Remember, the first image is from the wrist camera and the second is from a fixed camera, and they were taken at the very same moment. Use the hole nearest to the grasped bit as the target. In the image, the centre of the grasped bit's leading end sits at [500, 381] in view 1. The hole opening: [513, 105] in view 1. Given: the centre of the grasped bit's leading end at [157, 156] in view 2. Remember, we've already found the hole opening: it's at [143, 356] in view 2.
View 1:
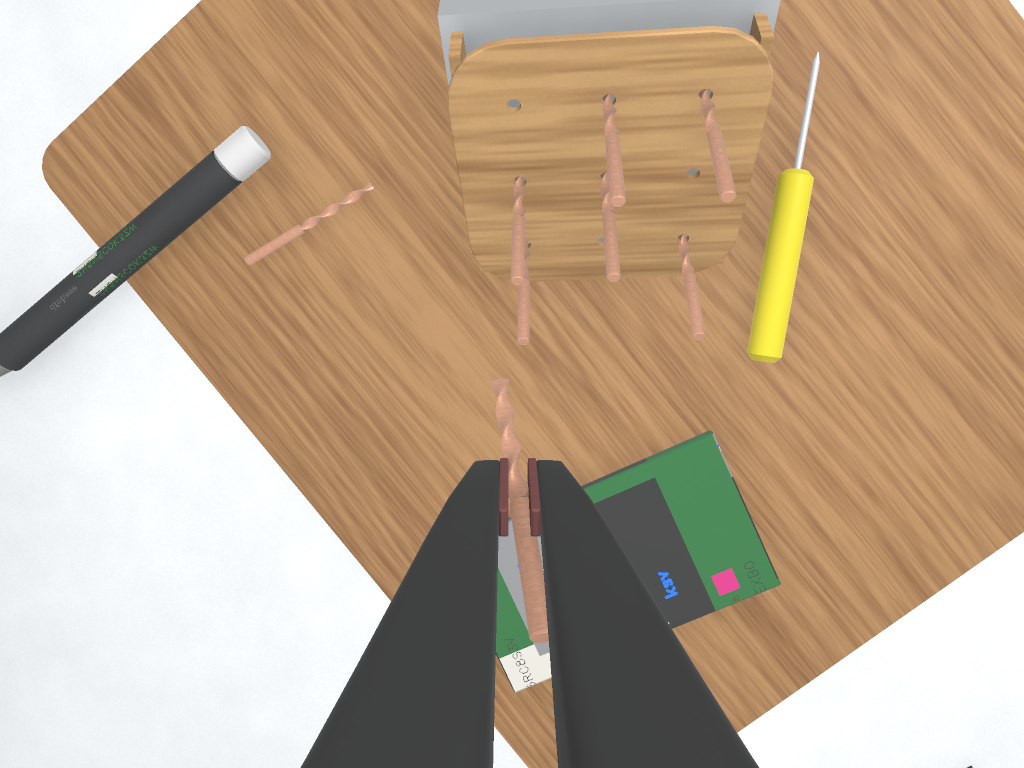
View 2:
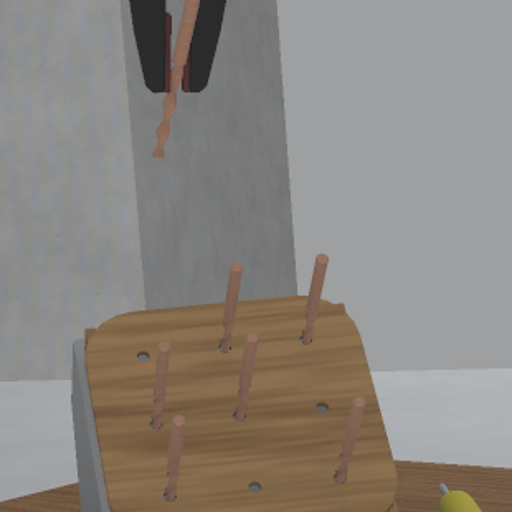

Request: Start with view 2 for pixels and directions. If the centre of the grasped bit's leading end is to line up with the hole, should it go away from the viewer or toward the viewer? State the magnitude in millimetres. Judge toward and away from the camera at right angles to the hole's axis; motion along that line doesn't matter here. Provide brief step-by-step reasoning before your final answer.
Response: View 2: leading end at [157, 156], hole at [143, 356]
View 1: leading end at [500, 381], hole at [513, 105]
Let g be the gap along the axis, d the offset away from view 2's camera, and s the offset to the right in view 2
s ≈ -0.7 mm
In view 2 it looks 51.6 mm out along the axis: 0.58 g + 0.81 d = 51.6
In view 1 it looks 48.6 mm out along the axis: 0.55 g - 0.83 d + 0.1 s = 48.6
Solving: g = 88.7 mm, d = 0.2 mm
Answer: 0.2 mm toward
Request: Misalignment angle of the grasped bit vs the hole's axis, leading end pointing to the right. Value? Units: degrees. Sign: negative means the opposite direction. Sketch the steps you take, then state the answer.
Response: Leading end at [157, 156]
30 mm back along its center line: [179, 58]
If it were straight, that would be at [164, 74]
The difference has a component of 13.8 px to the right
At about 4.08 px/mm, that's 13.8 / 4.08 = 3.4 mm
Its back end leans asin(3.4 / 30) = 7° that way, so its leading end points to the left
Answer: -7
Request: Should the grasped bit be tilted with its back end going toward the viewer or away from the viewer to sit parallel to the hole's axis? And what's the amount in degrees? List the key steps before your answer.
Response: If it were straight, the grasped bit would be seen about 41° from end-on
It's seen about 54° from end-on
Its back end leans 54 - 41 = 13° away from the viewer, so its leading end points toward the viewer
Answer: 13° toward
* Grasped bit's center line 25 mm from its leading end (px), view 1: [517, 484]
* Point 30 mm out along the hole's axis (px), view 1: [511, 180]
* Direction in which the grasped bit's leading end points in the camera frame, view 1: [-0.12, -0.67, 0.73]
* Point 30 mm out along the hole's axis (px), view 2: [148, 294]
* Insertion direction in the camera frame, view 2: [0.01, 0.54, 0.84]
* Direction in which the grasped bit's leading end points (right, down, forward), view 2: [-0.13, 0.70, 0.71]
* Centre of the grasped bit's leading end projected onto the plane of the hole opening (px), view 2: [140, 355]
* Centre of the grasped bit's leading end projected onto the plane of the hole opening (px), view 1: [511, 104]
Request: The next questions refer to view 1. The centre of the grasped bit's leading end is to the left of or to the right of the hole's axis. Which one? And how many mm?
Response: 0.7 mm left
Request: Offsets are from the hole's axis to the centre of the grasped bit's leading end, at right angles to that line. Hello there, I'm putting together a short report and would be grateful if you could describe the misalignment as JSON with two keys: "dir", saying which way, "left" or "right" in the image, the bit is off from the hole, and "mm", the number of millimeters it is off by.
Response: {"dir": "left", "mm": 0.7}
